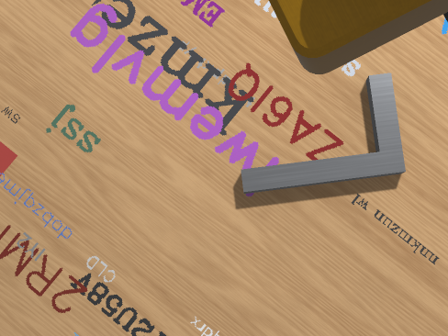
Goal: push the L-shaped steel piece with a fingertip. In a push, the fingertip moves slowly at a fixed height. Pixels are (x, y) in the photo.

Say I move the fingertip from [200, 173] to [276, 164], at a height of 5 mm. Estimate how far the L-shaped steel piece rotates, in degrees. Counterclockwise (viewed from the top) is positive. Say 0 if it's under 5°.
0
